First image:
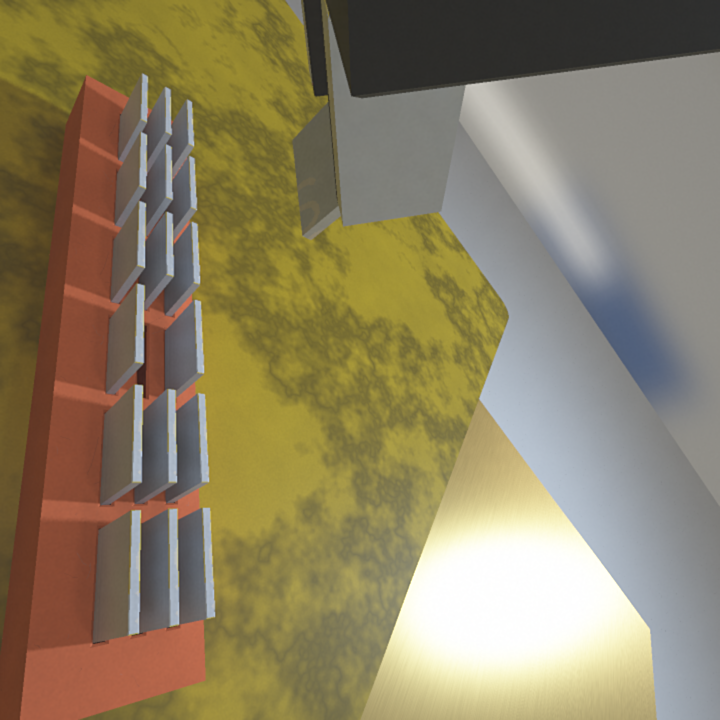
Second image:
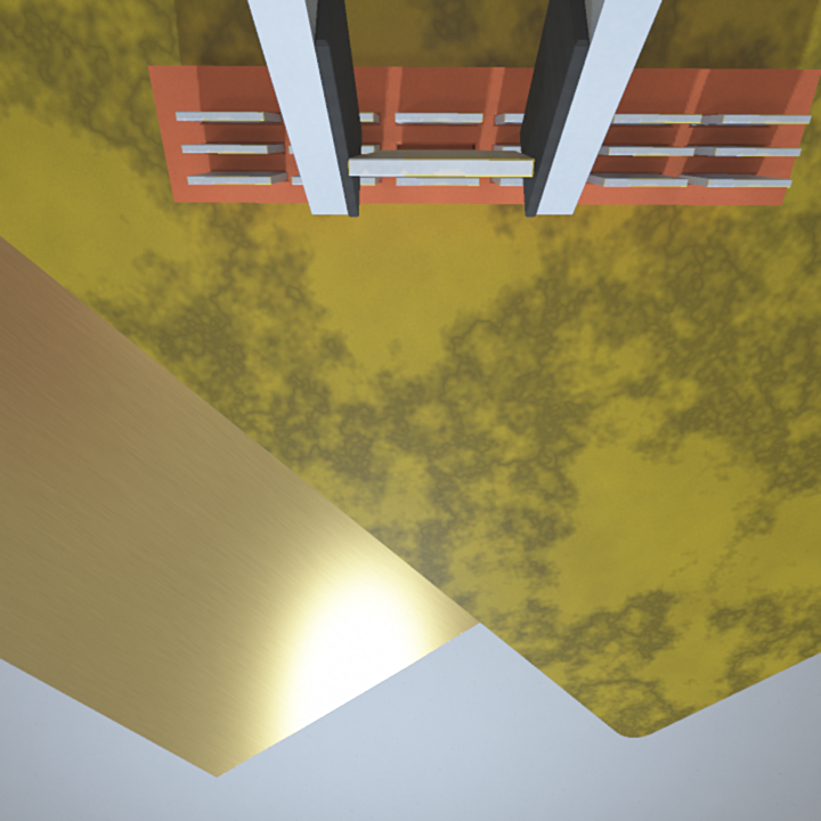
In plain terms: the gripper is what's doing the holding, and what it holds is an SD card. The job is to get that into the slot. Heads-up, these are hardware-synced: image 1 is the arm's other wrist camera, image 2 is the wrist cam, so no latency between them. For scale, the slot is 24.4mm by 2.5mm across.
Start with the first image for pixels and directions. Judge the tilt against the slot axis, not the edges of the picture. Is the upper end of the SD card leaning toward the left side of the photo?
No
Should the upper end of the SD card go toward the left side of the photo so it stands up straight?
Yes
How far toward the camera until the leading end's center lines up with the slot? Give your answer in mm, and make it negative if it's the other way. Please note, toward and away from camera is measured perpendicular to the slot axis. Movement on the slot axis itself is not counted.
-0.1
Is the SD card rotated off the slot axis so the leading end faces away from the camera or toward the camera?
away
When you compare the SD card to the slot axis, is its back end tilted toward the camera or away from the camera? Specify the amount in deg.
toward, 3 deg
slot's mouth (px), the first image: (142, 359)
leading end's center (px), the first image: (300, 188)
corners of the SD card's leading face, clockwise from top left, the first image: (291, 140), (299, 145), (310, 240), (301, 236)
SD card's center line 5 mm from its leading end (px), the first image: (316, 173)
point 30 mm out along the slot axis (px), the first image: (188, 309)
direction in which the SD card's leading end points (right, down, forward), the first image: [-0.71, 0.35, 0.61]
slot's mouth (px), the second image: (436, 148)
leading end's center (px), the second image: (447, 156)
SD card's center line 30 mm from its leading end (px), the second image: (440, 166)
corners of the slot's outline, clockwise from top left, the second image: (397, 144), (475, 144), (475, 153), (397, 153)
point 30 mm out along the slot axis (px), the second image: (439, 151)
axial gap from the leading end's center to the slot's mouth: 78.4 mm
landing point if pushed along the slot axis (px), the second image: (436, 148)
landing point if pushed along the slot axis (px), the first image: (142, 359)
